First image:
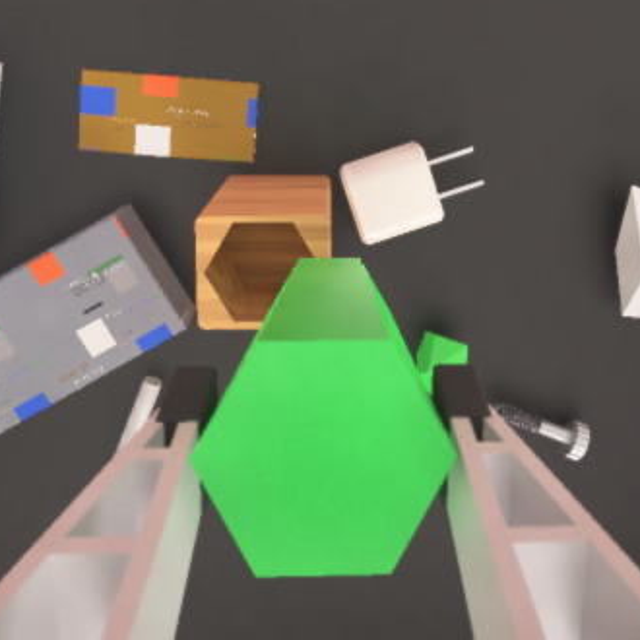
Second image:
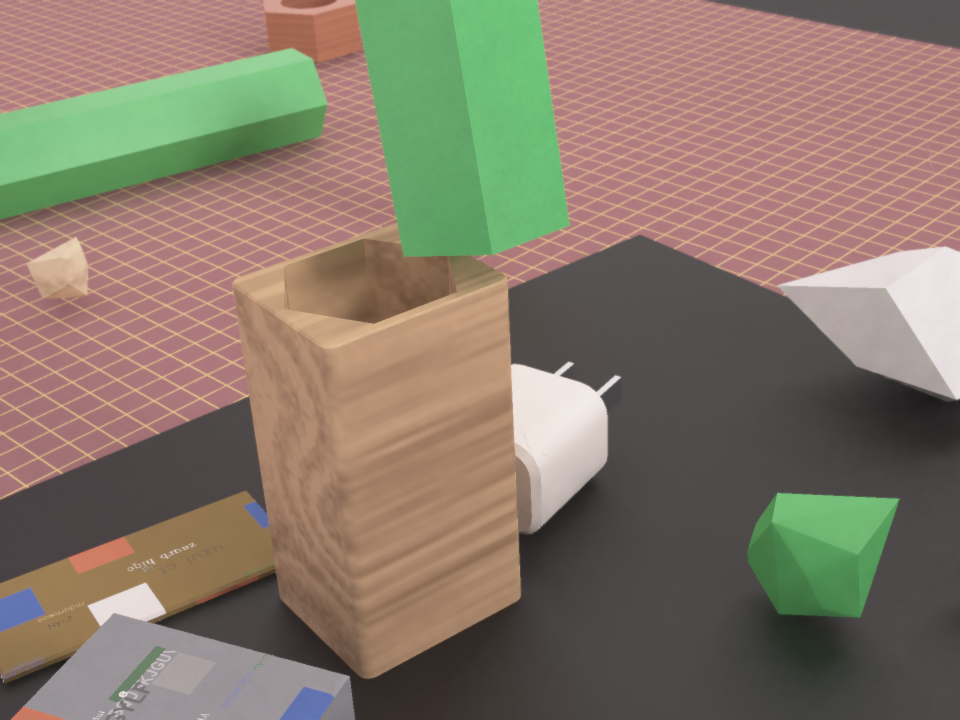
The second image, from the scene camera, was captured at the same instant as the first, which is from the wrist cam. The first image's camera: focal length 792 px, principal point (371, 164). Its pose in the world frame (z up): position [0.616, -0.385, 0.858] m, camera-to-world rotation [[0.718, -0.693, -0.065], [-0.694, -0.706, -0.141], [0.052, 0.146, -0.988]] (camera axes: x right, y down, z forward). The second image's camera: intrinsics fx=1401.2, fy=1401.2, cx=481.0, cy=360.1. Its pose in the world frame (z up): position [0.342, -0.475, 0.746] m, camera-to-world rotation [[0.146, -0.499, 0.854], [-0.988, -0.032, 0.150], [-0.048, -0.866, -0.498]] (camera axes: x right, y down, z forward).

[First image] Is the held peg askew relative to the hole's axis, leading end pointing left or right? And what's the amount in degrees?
2° right
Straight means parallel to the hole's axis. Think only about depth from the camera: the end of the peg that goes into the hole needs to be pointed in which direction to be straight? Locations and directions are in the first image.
Toward the camera
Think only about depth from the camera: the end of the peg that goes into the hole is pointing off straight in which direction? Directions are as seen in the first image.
Away from the camera
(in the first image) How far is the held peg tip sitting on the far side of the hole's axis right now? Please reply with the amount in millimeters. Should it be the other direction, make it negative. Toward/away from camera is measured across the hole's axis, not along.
6.1
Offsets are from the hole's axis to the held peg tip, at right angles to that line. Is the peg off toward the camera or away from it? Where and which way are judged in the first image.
away
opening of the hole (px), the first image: (263, 272)
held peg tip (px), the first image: (329, 309)
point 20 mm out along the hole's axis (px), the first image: (257, 294)
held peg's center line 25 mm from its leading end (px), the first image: (328, 323)
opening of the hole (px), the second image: (368, 278)
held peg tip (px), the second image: (481, 228)
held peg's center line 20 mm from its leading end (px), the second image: (463, 117)
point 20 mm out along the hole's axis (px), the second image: (358, 173)
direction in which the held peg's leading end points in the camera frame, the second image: [0.16, 0.92, 0.37]
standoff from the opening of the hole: 6.8 mm
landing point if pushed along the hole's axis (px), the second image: (483, 262)
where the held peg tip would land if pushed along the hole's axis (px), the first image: (329, 301)
